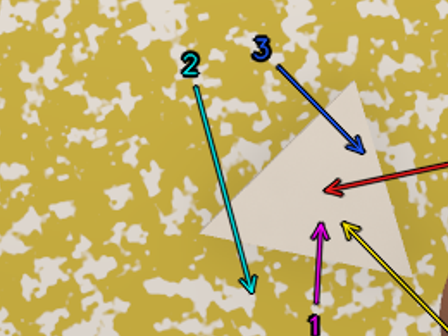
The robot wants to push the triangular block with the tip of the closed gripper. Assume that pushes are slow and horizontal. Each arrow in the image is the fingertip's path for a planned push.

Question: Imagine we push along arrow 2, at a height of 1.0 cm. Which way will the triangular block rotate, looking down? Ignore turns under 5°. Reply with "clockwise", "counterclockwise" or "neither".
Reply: counterclockwise
